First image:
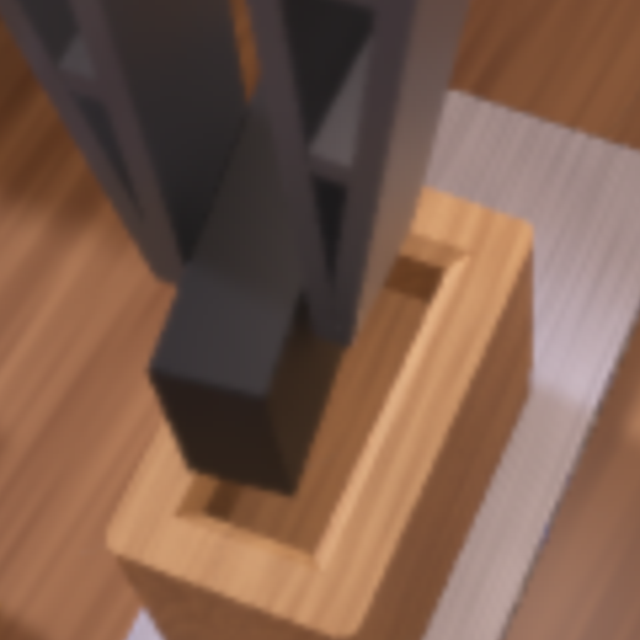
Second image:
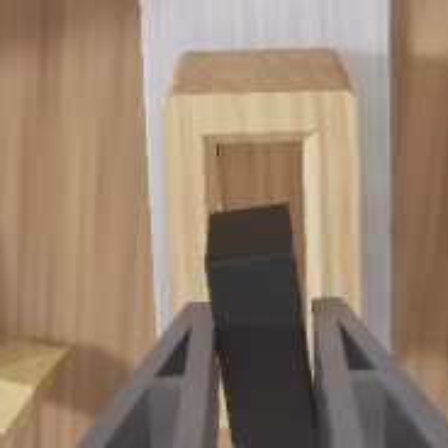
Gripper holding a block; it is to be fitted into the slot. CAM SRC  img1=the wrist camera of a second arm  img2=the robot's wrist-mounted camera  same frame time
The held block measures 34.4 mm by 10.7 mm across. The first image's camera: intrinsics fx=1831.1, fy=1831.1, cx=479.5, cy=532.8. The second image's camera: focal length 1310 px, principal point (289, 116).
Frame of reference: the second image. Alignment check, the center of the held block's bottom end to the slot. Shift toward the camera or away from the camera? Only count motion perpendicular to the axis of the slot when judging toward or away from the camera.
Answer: toward

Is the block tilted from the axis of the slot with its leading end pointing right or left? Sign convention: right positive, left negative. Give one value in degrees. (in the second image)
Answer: 0

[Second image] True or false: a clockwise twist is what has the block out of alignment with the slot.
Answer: False

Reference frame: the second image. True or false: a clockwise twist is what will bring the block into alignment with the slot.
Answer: True

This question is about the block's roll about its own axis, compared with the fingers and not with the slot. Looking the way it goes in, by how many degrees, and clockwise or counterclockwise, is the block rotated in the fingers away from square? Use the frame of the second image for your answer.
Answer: It's rotated 6° counterclockwise away from square.

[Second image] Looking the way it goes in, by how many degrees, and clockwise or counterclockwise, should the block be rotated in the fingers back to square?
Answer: It should be rotated 6° clockwise back to square.

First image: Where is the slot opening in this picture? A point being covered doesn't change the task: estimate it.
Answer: (326, 380)

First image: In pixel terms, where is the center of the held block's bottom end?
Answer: (296, 330)

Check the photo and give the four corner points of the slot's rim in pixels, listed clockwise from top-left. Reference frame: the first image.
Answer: (339, 223), (447, 261), (312, 549), (199, 506)

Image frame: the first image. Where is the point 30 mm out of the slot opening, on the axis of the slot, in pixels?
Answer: (294, 236)

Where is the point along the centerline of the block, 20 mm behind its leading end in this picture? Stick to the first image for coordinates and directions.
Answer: (271, 224)

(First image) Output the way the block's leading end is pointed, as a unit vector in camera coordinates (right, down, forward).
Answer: [0.02, 0.37, 0.93]

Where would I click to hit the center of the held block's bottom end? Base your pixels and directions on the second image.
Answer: (266, 326)

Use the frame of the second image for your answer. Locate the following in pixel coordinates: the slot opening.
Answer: (264, 264)

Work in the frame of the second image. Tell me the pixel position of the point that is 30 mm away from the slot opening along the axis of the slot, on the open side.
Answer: (266, 340)

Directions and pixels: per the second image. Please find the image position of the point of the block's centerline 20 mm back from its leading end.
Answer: (268, 386)

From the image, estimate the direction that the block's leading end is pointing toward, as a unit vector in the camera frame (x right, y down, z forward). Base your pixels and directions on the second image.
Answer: [-0.03, -0.21, 0.98]

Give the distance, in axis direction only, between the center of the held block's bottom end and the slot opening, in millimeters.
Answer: 17.0 mm

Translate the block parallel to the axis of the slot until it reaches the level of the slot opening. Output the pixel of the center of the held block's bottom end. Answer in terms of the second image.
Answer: (264, 284)

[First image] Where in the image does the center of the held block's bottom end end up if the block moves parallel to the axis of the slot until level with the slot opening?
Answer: (314, 405)
